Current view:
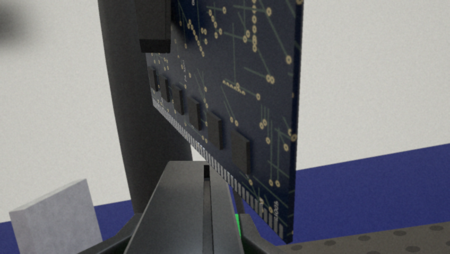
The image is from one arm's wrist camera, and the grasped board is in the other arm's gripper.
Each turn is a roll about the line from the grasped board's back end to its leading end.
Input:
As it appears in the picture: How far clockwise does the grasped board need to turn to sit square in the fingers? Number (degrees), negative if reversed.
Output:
+18

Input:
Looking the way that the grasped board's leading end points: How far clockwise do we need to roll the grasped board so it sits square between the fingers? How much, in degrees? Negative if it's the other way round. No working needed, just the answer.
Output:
+18
